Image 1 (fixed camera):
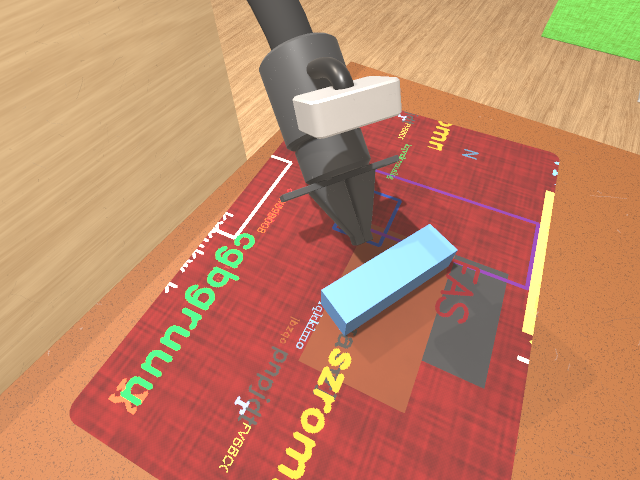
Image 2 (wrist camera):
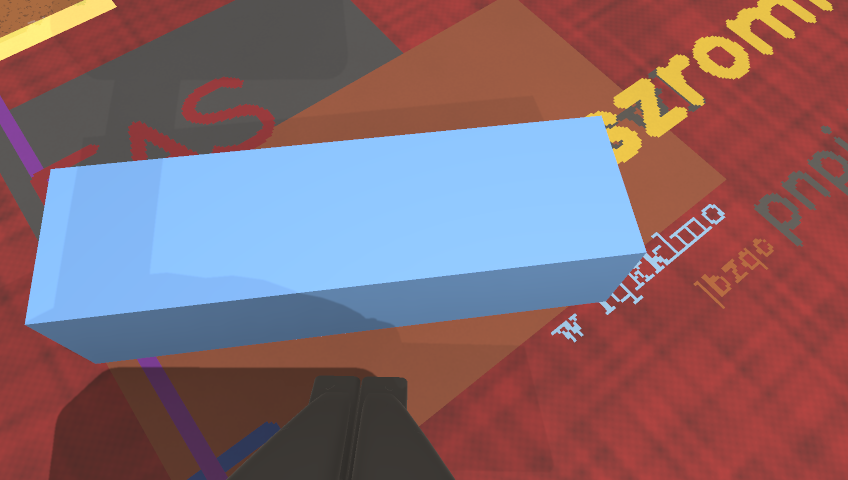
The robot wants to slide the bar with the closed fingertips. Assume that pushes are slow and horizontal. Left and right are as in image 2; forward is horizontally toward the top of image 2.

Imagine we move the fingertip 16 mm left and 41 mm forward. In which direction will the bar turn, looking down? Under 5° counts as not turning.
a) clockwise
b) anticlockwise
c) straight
a

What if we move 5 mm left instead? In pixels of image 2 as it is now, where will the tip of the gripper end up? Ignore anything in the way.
[334, 403]

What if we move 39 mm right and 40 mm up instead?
[624, 346]

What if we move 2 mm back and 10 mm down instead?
[364, 423]

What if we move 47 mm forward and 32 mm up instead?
[361, 105]

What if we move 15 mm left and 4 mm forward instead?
[287, 380]
